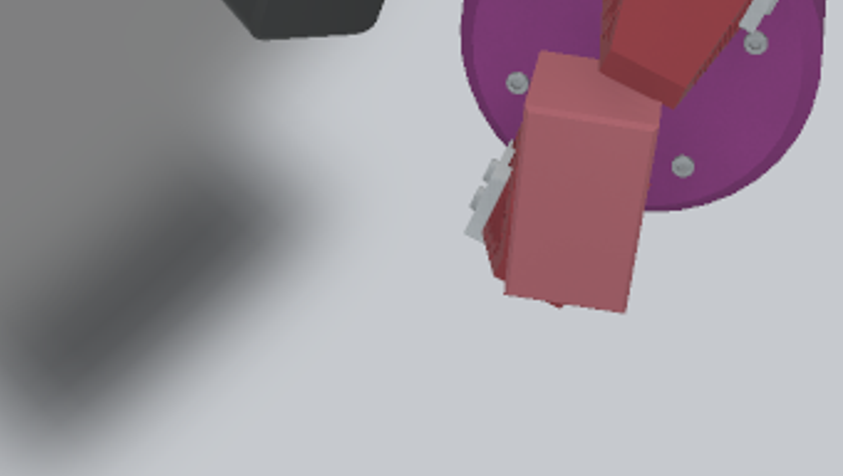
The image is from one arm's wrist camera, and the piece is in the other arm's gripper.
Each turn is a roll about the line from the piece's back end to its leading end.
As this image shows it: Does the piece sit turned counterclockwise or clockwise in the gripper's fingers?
Counterclockwise
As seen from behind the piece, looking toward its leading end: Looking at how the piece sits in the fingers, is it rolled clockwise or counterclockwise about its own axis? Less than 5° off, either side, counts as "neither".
Clockwise
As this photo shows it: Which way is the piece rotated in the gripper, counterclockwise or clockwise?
Counterclockwise
